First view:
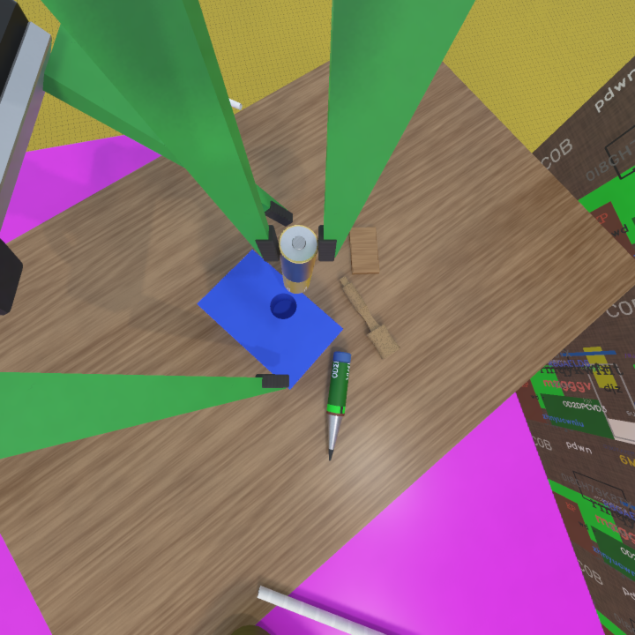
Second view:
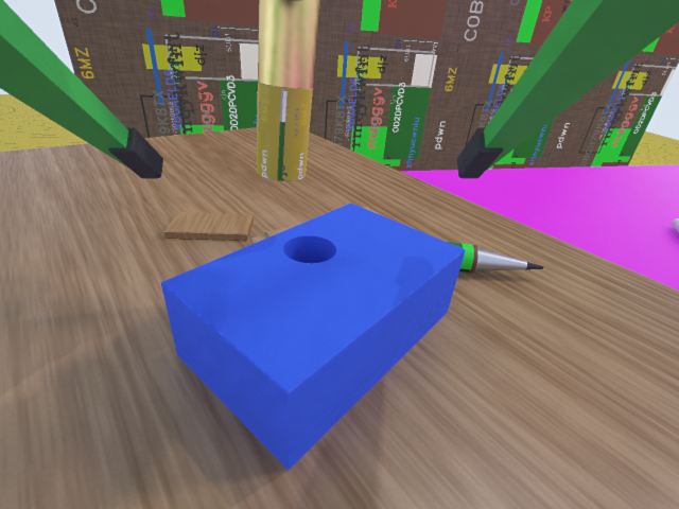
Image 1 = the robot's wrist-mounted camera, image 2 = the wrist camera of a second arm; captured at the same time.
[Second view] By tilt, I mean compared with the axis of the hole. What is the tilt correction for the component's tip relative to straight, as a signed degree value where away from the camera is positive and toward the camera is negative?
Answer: +3°
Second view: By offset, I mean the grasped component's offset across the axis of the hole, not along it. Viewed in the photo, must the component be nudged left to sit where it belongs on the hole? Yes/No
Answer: No
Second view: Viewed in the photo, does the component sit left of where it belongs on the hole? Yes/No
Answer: Yes
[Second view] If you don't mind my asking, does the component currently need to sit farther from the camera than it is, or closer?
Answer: closer
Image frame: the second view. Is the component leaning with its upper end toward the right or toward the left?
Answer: Its upper end is leaning toward the right.
